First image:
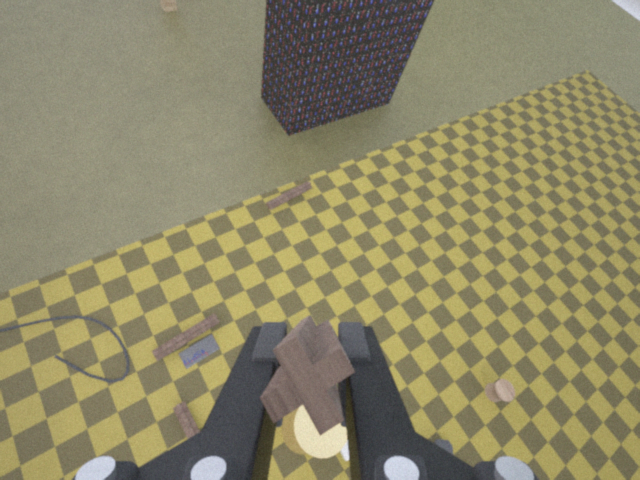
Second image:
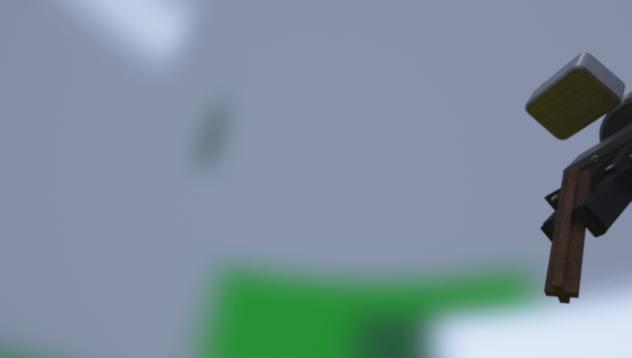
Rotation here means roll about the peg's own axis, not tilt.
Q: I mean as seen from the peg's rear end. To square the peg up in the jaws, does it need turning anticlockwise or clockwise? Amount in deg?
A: Clockwise, 31°

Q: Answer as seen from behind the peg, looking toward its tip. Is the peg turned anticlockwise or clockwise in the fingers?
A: Anticlockwise

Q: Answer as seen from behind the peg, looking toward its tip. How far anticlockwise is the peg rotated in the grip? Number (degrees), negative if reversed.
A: 31
